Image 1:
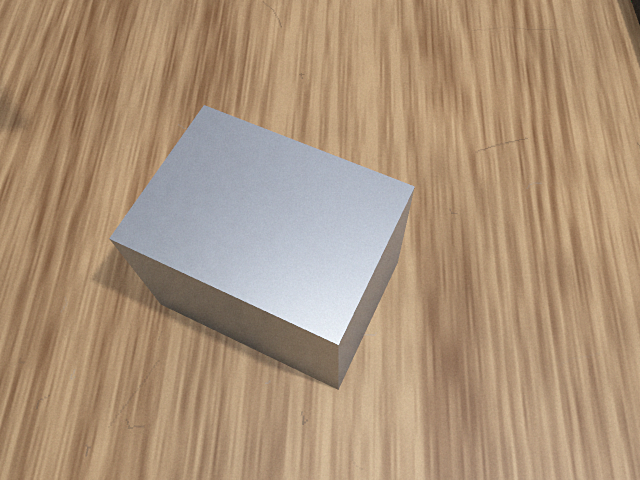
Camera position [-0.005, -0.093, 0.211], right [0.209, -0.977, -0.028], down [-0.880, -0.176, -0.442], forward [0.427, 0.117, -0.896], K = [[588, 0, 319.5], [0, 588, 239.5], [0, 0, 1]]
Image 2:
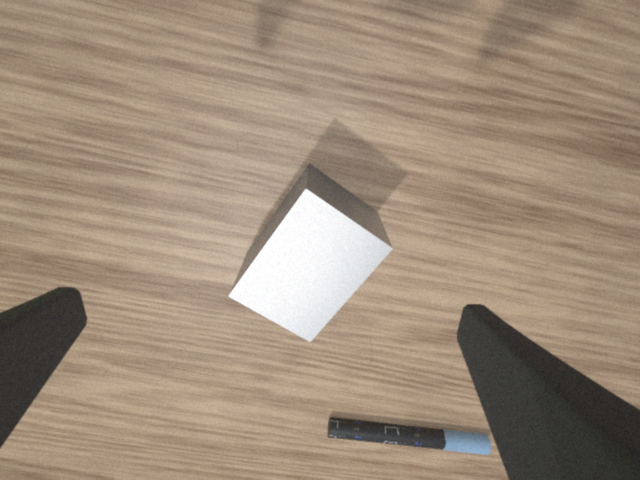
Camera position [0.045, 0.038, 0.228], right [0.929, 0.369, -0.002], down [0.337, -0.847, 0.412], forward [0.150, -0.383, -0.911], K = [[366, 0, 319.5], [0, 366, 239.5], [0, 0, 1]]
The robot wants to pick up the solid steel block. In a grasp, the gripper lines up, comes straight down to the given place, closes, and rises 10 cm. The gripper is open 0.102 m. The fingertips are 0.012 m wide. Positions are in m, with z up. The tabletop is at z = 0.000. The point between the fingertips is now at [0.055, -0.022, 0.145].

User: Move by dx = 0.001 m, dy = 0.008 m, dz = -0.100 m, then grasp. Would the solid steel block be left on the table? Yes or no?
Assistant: Yes
